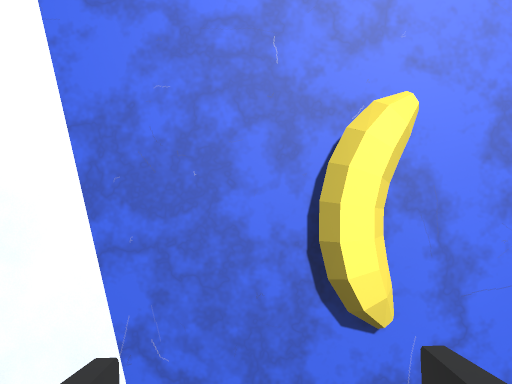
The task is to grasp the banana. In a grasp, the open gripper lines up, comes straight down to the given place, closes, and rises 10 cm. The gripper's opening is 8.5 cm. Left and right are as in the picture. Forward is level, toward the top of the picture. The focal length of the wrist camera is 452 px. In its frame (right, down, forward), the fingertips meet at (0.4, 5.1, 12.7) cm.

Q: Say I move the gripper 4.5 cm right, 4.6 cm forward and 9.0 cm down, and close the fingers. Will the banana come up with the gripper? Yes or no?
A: Yes

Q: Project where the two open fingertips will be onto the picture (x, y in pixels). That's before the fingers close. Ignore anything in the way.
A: (271, 206) and (449, 199)

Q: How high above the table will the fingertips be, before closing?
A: 0.7 cm

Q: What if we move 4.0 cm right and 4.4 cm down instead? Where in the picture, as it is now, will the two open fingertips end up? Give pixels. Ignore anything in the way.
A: (260, 332) and (486, 323)

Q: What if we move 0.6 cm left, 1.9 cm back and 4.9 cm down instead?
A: (143, 376) and (360, 368)

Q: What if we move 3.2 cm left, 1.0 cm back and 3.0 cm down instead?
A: (56, 371) and (298, 362)

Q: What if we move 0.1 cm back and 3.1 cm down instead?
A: (146, 346) and (390, 337)

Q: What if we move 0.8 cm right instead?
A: (148, 379) and (450, 368)

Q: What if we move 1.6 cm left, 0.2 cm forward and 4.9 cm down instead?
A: (118, 323) and (335, 314)
